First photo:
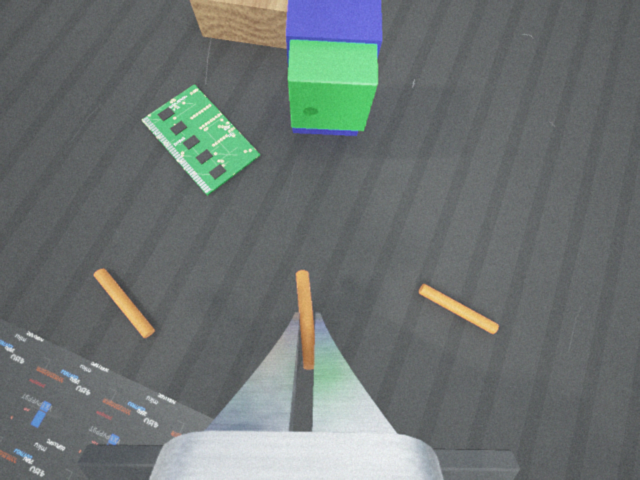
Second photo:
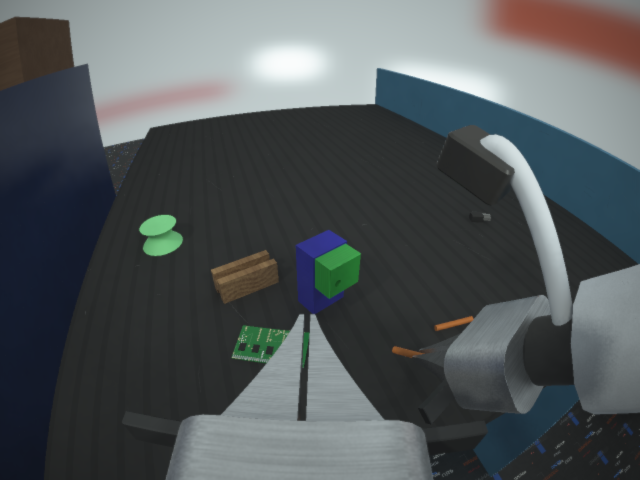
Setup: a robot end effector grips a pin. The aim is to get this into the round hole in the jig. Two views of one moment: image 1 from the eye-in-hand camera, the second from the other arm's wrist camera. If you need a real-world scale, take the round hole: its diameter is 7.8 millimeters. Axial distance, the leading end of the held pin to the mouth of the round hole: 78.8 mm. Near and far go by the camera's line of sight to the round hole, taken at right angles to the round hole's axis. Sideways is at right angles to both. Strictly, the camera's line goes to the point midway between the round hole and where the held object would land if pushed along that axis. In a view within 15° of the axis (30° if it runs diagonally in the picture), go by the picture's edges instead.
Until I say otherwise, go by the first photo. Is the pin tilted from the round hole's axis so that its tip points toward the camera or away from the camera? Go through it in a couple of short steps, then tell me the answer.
If it were straight, the pin would be seen about 82° from end-on
It's seen about 58° from end-on
Its rear end leans 82 - 58 = 24° toward the camera, so its tip points away from the camera
Answer: Away

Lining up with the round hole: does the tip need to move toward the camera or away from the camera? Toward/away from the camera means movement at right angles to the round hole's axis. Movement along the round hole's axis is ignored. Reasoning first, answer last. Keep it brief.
The first photo: tip at (302, 273), round hole at (310, 112)
The second photo: tip at (394, 349), round hole at (337, 283)
Let g be the gap along the axis, d the offset away from the first photo's camera, and s the offset to the right in the first photo
s ≈ -1.3 mm
In the first photo it looks 79.4 mm out along the axis: 0.81 g + 0.59 d = 79.4
In the second photo it looks 17.7 mm across the axis (down is positive): 0.63 d - 0.77 s = 17.7
Solving: g = 78.7 mm, d = 26.5 mm
Answer: Toward

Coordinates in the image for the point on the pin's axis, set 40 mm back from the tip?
(309, 349)

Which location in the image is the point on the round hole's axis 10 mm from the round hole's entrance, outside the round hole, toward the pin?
(310, 129)

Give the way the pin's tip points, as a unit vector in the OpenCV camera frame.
[-0.11, -0.79, 0.61]

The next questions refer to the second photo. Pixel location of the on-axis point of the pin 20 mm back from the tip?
(412, 354)

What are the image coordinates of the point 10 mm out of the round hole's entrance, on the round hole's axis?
(345, 288)

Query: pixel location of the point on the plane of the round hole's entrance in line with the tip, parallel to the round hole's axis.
(335, 303)

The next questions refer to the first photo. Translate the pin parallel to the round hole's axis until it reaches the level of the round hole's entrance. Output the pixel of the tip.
(307, 140)
